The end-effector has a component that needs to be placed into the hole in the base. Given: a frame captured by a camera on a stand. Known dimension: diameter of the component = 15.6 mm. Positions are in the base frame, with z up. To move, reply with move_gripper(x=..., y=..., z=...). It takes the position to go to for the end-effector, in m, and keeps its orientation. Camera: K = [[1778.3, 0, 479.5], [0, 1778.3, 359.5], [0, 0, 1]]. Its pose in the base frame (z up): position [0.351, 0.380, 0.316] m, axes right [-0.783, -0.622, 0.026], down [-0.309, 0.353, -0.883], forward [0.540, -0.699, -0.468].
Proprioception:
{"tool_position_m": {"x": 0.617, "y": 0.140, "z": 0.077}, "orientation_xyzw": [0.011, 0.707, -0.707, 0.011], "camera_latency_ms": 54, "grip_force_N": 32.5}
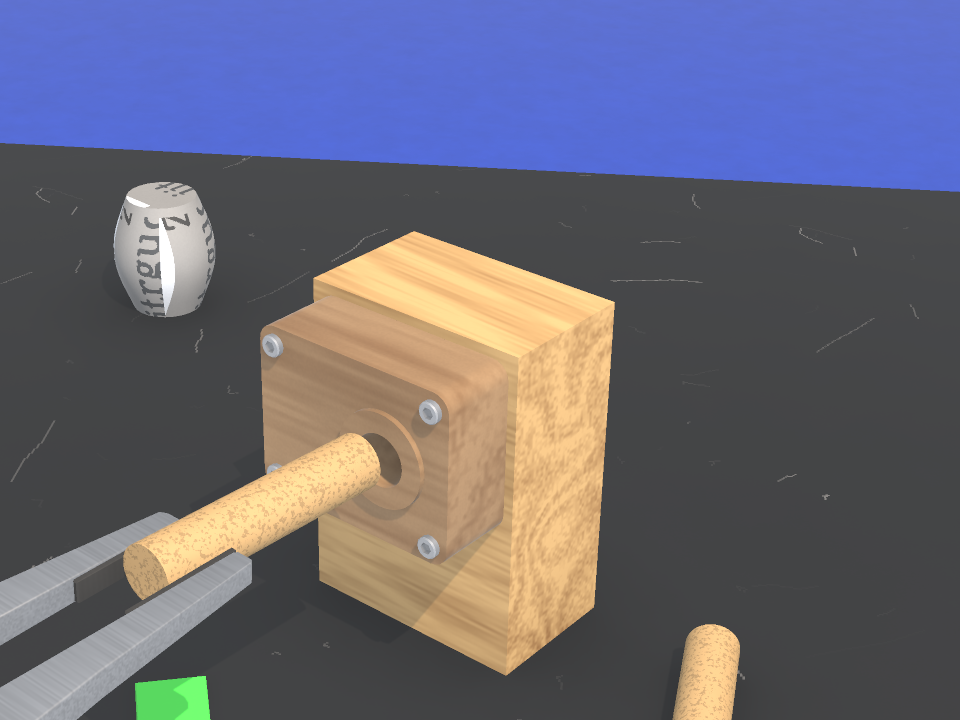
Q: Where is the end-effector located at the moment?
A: {"x": 0.617, "y": 0.140, "z": 0.077}
